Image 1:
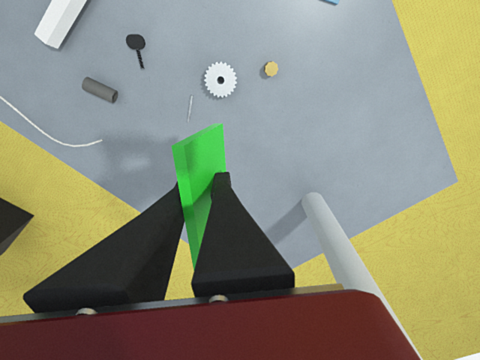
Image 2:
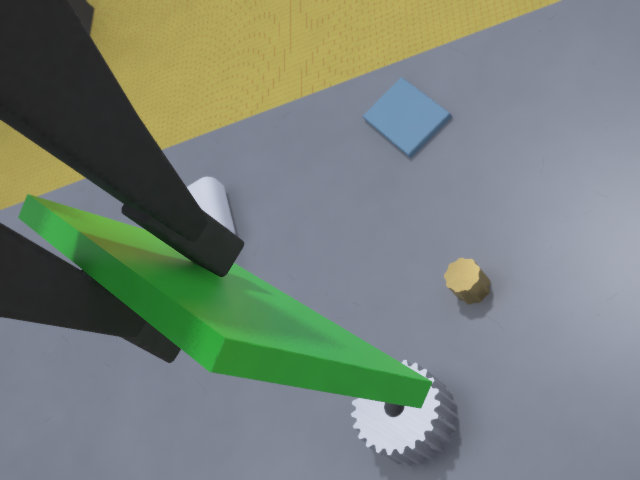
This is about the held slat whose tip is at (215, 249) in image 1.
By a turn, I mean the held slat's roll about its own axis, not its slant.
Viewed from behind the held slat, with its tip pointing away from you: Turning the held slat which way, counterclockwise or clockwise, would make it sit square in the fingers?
counterclockwise
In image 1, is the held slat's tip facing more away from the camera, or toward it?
away
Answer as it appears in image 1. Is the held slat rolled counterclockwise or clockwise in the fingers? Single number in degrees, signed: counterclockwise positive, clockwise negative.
-14.8
